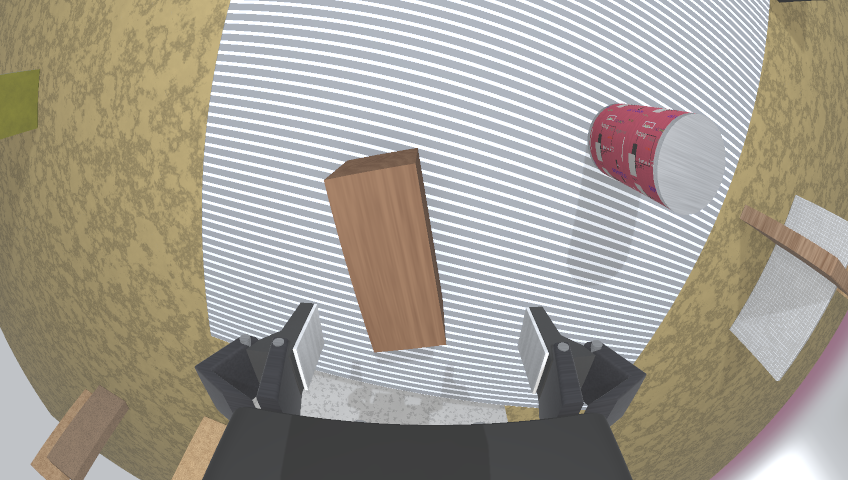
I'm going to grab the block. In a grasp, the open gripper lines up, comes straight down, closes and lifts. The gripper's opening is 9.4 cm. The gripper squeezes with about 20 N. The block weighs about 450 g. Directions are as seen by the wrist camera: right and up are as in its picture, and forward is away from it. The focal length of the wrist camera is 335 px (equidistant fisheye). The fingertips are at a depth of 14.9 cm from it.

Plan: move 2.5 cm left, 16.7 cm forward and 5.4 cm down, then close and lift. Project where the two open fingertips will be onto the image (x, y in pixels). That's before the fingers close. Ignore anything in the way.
(349, 334) and (445, 337)

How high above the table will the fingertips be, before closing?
4.3 cm

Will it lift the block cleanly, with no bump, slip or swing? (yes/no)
no

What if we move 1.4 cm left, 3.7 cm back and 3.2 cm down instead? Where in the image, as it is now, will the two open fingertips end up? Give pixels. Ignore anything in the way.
(269, 417) and (507, 429)

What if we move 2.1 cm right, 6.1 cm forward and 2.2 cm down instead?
(381, 335) and (523, 335)
